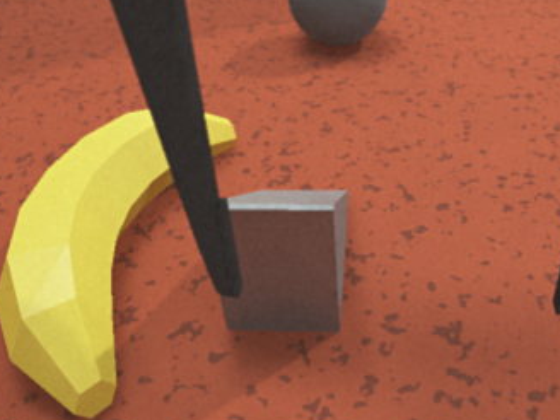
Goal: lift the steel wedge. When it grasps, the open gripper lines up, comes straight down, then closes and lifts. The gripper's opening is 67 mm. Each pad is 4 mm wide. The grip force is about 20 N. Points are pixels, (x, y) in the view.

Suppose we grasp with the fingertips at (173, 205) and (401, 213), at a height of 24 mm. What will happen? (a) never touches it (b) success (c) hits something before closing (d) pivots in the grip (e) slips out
b
